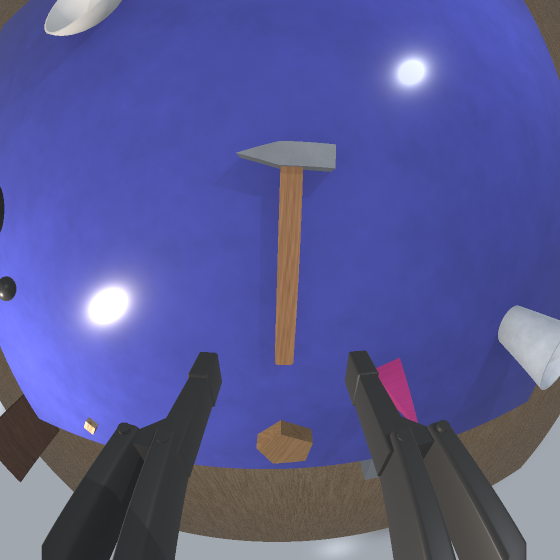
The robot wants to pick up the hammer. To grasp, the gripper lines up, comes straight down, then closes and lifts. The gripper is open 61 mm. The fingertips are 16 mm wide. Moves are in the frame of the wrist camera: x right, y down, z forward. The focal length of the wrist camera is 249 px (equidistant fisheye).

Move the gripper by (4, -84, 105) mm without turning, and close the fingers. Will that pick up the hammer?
Yes
